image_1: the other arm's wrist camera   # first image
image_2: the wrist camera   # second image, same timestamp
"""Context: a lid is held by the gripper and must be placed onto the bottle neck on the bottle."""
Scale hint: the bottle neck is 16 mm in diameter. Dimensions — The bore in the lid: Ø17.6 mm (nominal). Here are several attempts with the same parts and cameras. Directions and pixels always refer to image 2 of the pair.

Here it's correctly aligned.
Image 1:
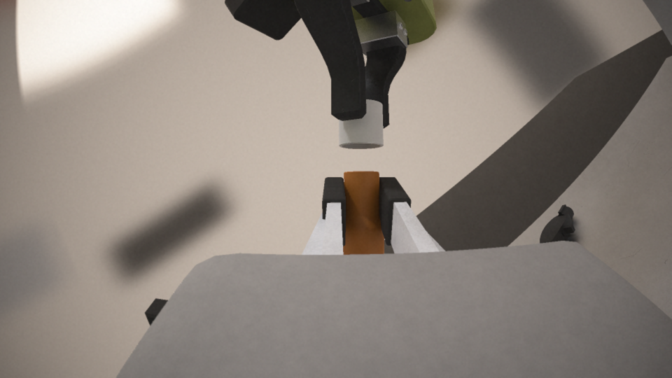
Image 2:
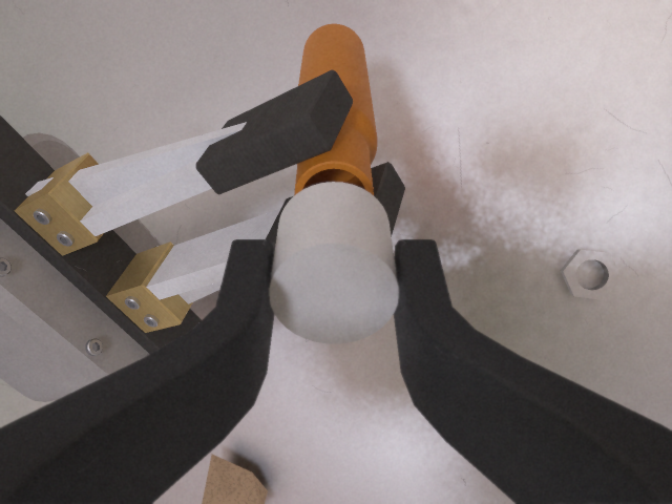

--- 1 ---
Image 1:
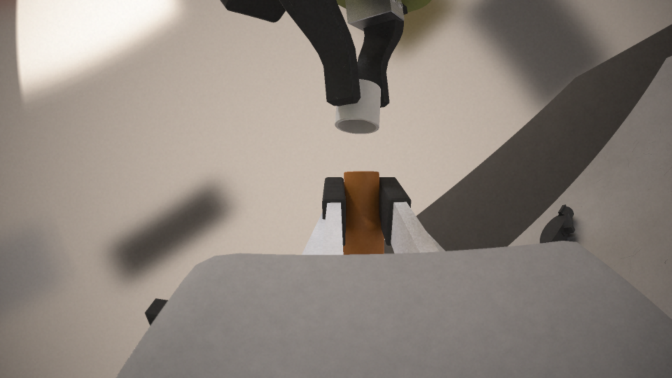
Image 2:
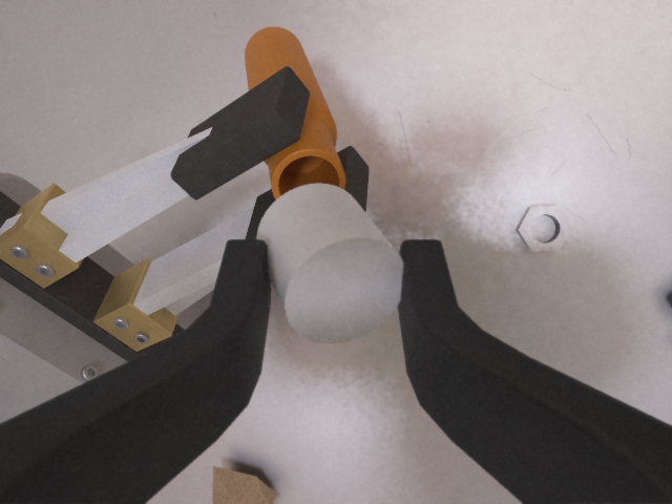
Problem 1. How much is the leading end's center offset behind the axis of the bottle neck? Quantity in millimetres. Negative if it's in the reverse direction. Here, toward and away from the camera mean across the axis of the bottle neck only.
-1
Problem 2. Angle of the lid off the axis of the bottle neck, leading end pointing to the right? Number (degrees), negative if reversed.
-10
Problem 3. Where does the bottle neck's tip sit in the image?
(309, 184)
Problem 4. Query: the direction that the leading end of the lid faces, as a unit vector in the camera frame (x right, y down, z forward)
[-0.33, -0.53, 0.78]

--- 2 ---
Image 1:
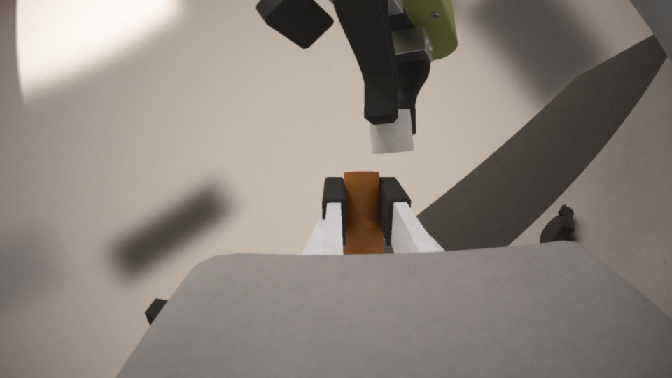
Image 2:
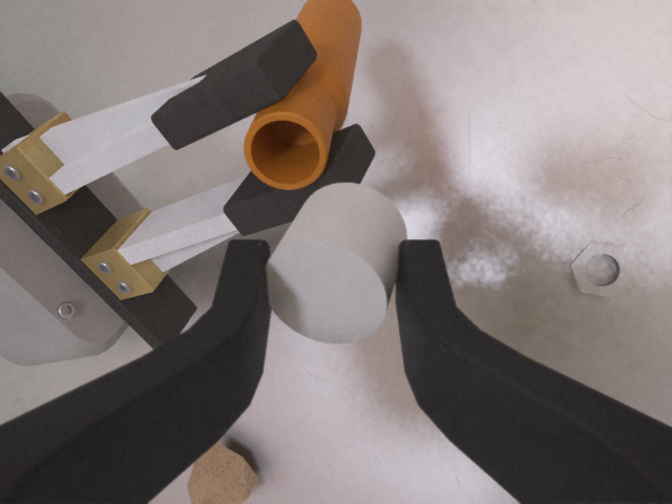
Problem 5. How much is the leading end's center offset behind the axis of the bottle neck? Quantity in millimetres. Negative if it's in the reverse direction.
+7
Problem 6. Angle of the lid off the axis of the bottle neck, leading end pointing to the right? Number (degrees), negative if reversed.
+10
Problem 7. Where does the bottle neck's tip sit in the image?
(285, 153)
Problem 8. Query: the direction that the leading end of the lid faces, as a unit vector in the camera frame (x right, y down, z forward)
[0.26, -0.56, 0.79]
